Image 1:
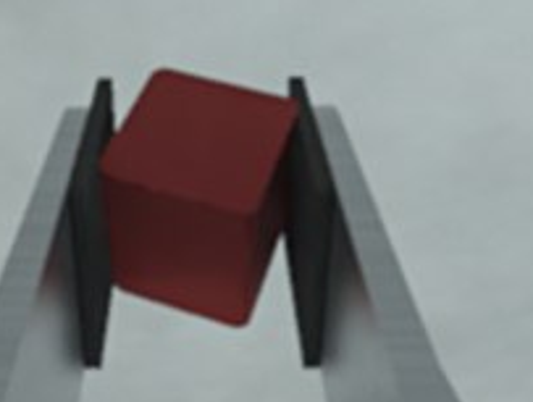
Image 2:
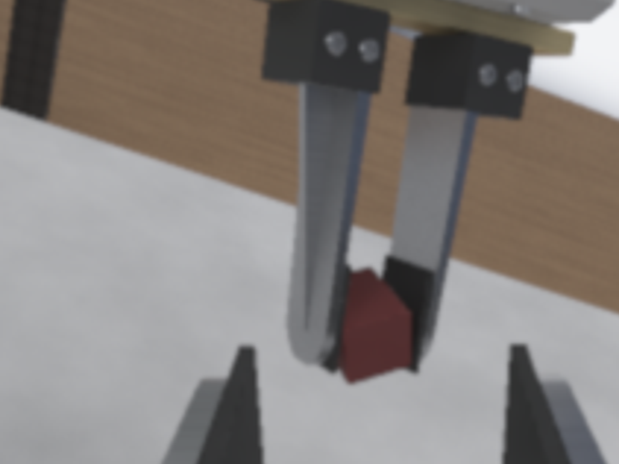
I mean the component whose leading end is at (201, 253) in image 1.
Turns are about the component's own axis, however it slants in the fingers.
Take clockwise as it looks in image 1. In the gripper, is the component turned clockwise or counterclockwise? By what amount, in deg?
20° clockwise
